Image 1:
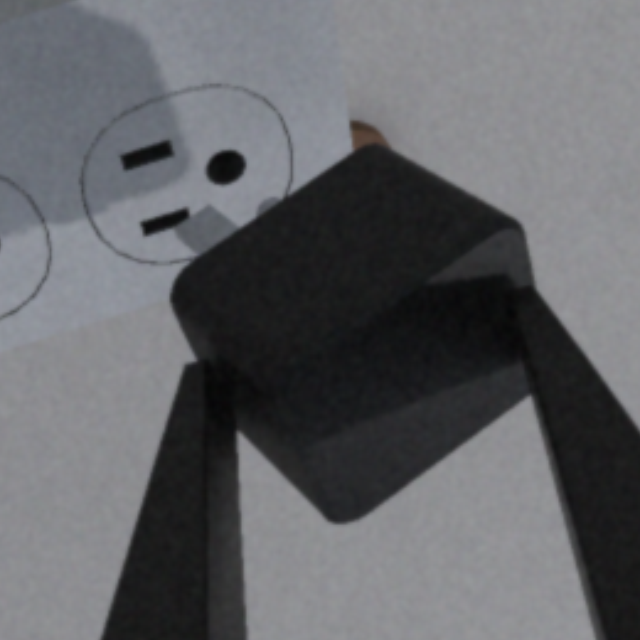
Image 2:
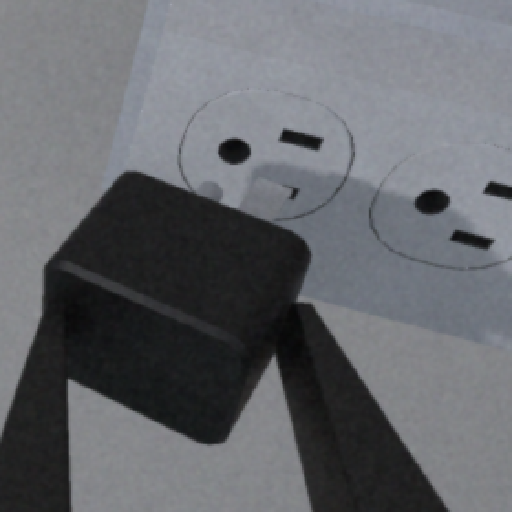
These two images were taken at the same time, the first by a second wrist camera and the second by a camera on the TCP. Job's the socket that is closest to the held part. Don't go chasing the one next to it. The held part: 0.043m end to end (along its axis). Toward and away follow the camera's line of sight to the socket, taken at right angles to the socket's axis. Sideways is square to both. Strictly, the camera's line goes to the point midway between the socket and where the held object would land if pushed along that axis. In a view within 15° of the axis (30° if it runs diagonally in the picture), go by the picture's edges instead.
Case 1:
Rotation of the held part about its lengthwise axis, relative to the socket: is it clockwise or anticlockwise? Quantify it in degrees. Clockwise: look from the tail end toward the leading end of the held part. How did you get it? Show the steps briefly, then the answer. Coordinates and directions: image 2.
Across its leading end, its midline runs from [201, 185] to [283, 217]
Matched to the socket, that would run from [202, 181] to [282, 221]
So it's rolled about 7° anticlockwise
Final answer: 7 degrees anticlockwise
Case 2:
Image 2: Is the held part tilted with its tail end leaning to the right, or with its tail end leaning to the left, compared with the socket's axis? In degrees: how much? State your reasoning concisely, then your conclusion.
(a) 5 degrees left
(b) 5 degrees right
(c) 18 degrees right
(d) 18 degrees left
Leading end at [241, 201]
30 mm back along its center line: [170, 305]
If it were straight, that would be at [226, 318]
The difference has a component of 57.7 px to the left
At about 6.17 px/mm, that's 57.7 / 6.17 = 9.4 mm
Its tail end leans asin(9.4 / 30) = 18° that way, so its leading end points to the right
Final answer: d
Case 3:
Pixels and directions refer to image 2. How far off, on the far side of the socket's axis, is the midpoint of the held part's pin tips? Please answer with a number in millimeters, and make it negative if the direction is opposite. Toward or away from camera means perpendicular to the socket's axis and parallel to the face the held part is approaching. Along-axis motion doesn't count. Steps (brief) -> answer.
Image 2: leading end at [241, 201], socket at [263, 159]
Image 1: leading end at [235, 233], socket at [188, 179]
Let g be the gap along the axis, d the offset away from image 2's camera, and s the offset to the right in image 2
s ≈ -3.0 mm
In image 2 it looks 7.9 mm out along the axis: 0.6 g + 0.8 d + 0.01 s = 7.9
In image 1 it looks 9.6 mm out along the axis: 0.58 g - 0.81 d + 0.09 s = 9.6
Solving: g = 15.1 mm, d = -1.4 mm
Final answer: -1.4
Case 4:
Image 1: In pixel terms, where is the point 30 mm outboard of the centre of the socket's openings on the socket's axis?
[238, 300]
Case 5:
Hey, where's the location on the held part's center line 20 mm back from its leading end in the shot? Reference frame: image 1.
[313, 294]
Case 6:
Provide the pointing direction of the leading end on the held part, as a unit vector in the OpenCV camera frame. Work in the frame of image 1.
[-0.46, -0.48, 0.75]
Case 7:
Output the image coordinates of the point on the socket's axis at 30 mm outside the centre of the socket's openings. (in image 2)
[251, 263]
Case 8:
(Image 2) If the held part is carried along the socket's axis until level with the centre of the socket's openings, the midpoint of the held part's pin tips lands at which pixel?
[248, 151]
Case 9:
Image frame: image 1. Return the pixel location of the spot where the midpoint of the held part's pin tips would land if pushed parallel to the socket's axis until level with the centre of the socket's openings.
[210, 176]
